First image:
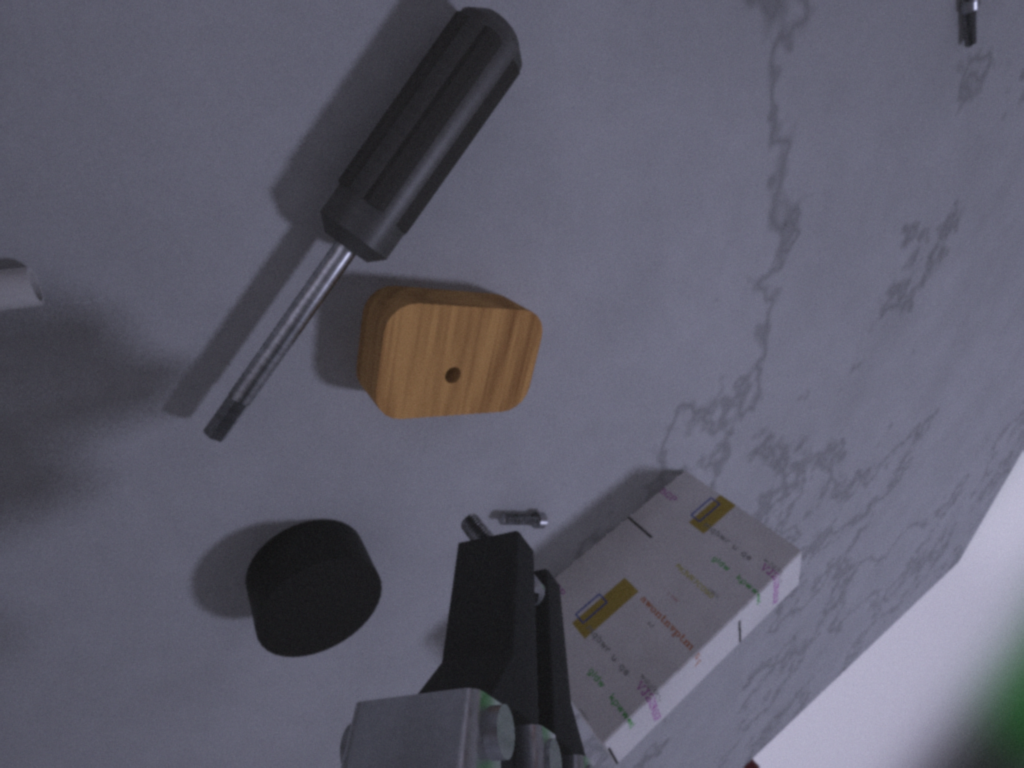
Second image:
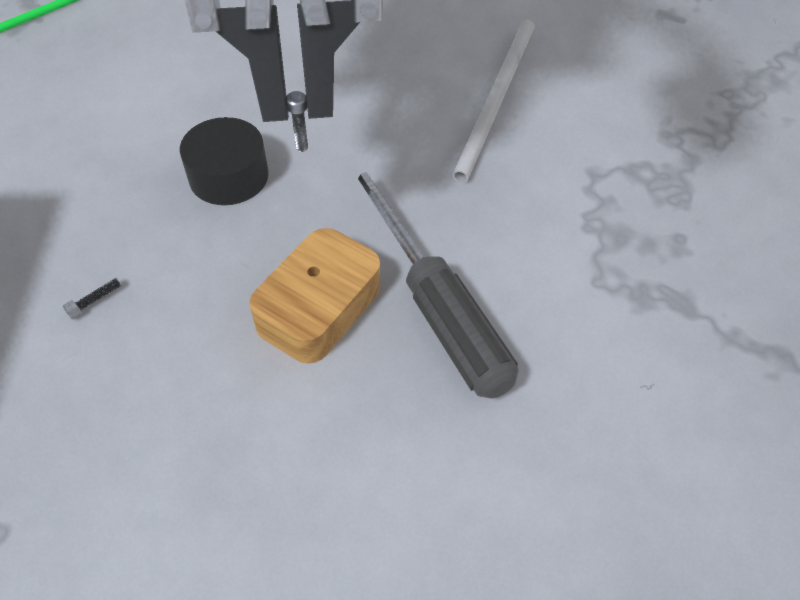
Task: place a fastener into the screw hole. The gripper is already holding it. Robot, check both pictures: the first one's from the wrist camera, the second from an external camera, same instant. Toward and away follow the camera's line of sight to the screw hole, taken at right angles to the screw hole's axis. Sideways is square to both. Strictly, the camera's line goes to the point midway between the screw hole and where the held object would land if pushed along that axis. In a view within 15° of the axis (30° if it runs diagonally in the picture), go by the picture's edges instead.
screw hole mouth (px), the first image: (452,375)
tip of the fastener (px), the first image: (469,521)
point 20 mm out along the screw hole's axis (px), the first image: (492,410)
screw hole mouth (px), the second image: (313,271)
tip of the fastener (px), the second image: (302,148)
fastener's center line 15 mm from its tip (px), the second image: (297,111)
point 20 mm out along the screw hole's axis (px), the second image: (309,235)
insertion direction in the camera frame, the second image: [-0.02, 0.57, 0.82]
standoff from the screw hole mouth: 41.1 mm
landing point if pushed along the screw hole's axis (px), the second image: (311,230)
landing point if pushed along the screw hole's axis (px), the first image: (392,421)
